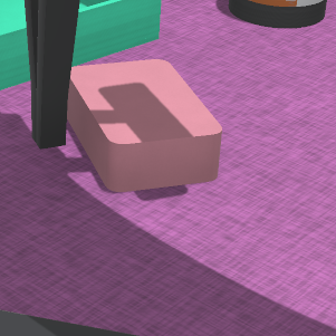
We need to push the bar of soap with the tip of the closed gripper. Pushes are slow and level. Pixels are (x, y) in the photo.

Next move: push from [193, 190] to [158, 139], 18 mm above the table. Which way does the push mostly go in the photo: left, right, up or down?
up

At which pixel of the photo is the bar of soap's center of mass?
[139, 121]

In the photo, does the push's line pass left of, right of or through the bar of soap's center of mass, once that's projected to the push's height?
Through it

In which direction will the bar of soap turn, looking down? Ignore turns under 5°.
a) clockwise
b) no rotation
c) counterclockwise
b
